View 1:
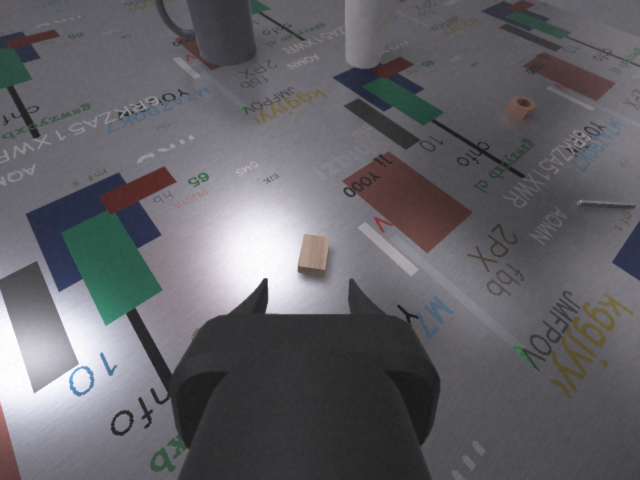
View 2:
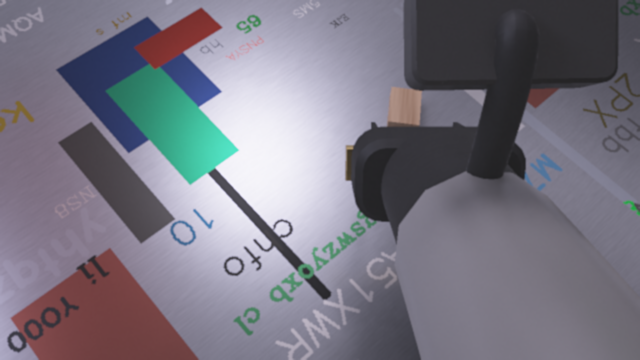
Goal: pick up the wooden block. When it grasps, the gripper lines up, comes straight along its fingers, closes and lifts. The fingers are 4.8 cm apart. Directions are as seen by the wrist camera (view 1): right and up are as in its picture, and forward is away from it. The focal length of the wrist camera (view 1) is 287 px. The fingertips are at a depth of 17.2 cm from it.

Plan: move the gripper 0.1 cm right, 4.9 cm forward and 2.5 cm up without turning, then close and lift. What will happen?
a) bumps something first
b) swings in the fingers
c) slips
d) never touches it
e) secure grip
d

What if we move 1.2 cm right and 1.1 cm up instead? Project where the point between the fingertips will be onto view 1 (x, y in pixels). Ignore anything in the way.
(328, 270)

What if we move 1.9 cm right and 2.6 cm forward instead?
(337, 282)

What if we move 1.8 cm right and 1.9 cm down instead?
(338, 320)

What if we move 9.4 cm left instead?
(150, 289)

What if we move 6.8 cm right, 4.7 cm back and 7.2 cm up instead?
(461, 141)

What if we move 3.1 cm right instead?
(361, 289)
